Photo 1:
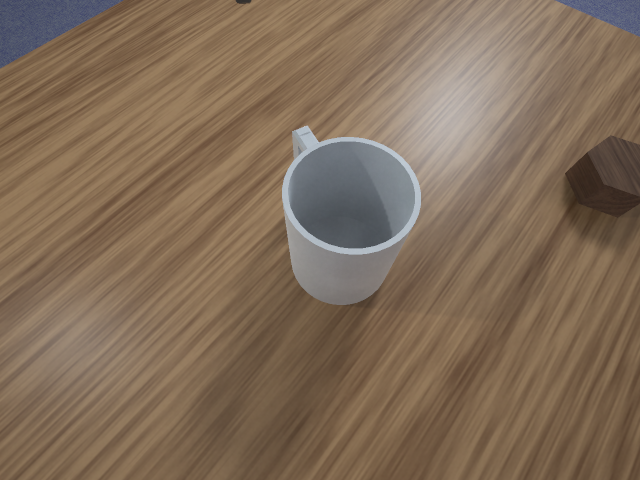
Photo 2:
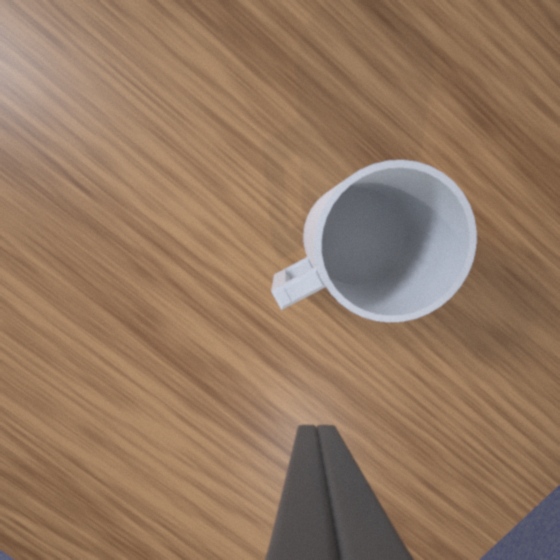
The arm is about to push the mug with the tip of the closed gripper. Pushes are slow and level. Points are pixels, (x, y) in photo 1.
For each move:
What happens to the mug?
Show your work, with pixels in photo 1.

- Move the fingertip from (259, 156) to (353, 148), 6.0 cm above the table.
Center of mass: (339, 227)
Looking along the push, its line passes 5.7 cm left of the center of mass.
Pushing on the left turns it clockwise.
Answer: It slides, and turns clockwise by about 40° (seen from above).
